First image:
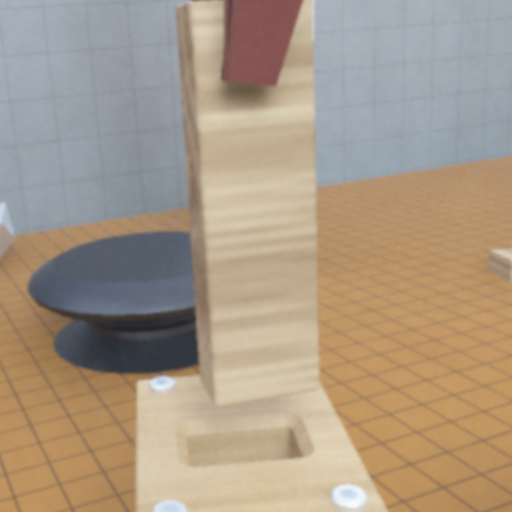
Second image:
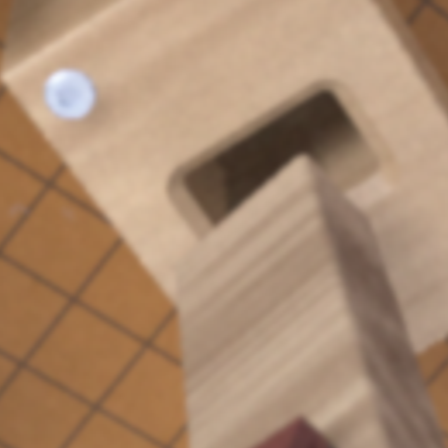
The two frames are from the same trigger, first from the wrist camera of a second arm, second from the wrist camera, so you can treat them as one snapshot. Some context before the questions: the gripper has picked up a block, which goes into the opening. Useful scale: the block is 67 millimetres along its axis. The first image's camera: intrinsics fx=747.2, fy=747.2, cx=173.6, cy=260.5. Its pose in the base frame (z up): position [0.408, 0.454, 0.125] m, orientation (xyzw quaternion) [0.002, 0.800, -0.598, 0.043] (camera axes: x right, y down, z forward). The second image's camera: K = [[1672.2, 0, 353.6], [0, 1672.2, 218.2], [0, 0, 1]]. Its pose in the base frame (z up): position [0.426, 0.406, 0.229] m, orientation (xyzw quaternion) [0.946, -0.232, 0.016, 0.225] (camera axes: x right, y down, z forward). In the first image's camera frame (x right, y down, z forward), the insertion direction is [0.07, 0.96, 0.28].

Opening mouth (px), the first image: (242, 438)
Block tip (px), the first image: (258, 385)
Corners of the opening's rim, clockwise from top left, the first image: (185, 426), (291, 417), (304, 451), (189, 461)
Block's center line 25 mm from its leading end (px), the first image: (253, 254)
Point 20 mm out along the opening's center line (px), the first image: (237, 338)
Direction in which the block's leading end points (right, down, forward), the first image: [0.07, 0.96, 0.28]
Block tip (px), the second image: (272, 243)
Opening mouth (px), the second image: (284, 180)
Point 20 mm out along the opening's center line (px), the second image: (302, 256)
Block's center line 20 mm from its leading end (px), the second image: (290, 330)
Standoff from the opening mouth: 9.8 mm
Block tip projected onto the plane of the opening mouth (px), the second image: (264, 207)
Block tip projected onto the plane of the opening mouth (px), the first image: (260, 432)
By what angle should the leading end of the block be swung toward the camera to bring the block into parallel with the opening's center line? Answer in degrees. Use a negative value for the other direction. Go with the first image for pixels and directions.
0
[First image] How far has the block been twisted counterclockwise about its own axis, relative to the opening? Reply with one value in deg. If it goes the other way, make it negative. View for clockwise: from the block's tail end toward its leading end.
10
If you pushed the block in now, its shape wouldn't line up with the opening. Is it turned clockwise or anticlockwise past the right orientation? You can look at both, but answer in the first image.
It's turned anticlockwise past it.
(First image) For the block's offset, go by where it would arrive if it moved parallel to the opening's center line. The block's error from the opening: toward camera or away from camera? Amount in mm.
Away from camera, 2.0 mm.
